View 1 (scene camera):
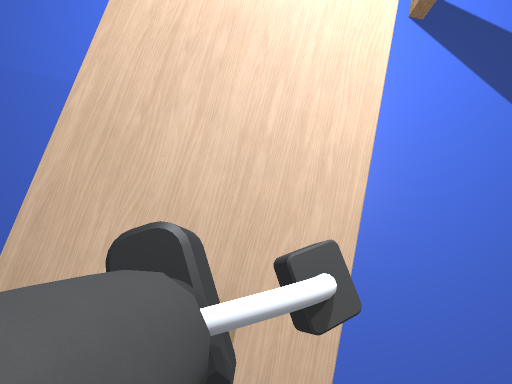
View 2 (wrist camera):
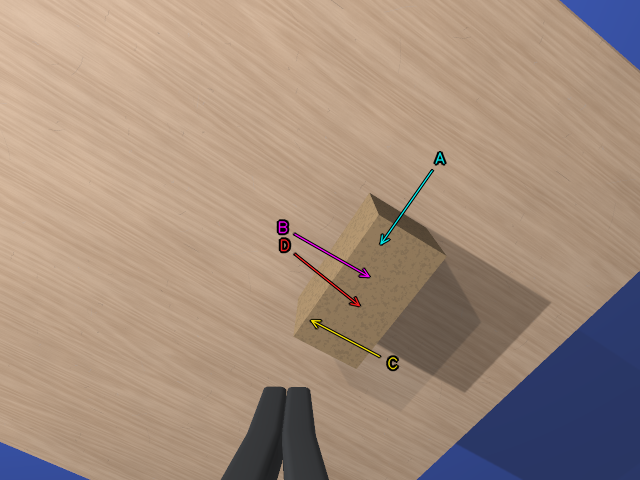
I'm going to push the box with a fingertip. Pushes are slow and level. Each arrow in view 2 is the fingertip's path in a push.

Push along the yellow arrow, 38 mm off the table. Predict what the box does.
It slides, and turns clockwise by about 40° (seen from above).

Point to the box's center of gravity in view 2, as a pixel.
(362, 279)
